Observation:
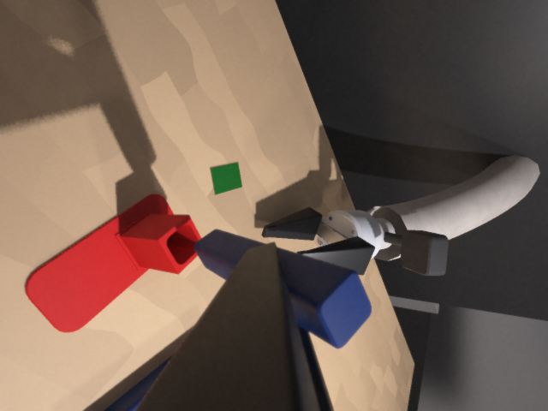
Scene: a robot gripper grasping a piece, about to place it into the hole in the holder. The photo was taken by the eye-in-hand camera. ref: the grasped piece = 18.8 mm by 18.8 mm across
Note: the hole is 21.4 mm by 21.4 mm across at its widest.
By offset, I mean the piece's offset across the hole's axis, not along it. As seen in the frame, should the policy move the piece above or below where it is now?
Above
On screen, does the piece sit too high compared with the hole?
No
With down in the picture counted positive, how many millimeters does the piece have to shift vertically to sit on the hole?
-1.0 mm
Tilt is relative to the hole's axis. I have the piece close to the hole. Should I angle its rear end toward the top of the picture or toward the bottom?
Top
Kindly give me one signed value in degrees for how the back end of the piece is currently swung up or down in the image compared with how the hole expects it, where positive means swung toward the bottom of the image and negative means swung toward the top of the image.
+7.3°
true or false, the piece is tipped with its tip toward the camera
false
